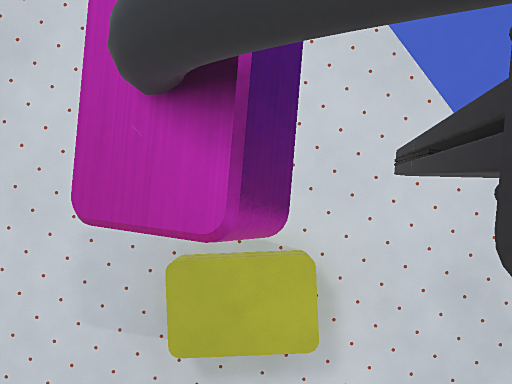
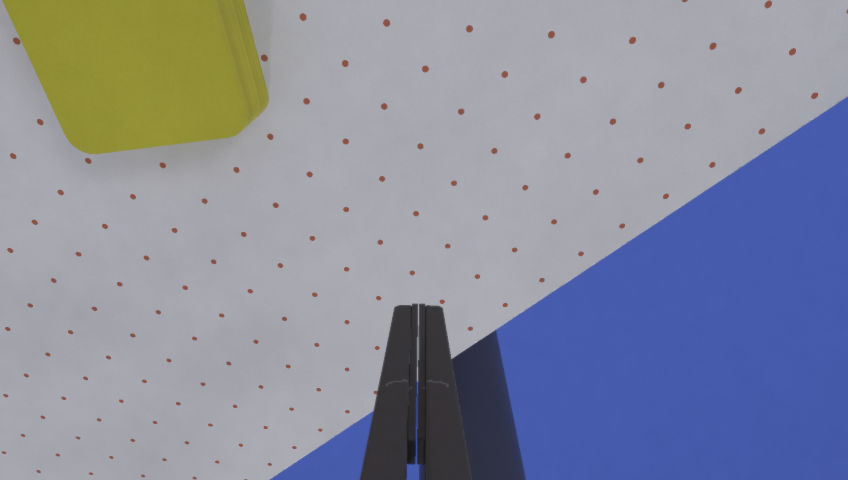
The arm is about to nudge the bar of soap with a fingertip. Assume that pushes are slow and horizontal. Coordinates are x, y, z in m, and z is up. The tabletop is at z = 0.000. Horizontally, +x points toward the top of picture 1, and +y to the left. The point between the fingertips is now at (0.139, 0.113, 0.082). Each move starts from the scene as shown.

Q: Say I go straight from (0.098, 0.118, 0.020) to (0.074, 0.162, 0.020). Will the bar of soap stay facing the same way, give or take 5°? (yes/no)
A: yes

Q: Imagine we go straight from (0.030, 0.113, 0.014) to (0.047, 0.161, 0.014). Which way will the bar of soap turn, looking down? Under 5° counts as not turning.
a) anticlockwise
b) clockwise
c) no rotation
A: c

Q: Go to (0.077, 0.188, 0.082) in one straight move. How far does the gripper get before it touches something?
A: All the way

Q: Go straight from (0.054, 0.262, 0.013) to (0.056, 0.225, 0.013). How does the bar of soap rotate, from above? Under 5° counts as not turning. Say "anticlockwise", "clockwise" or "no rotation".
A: no rotation

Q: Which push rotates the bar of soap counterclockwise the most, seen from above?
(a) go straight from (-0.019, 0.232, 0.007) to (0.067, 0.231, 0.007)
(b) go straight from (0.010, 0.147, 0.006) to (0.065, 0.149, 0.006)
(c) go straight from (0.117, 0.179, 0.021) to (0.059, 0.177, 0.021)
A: (b)
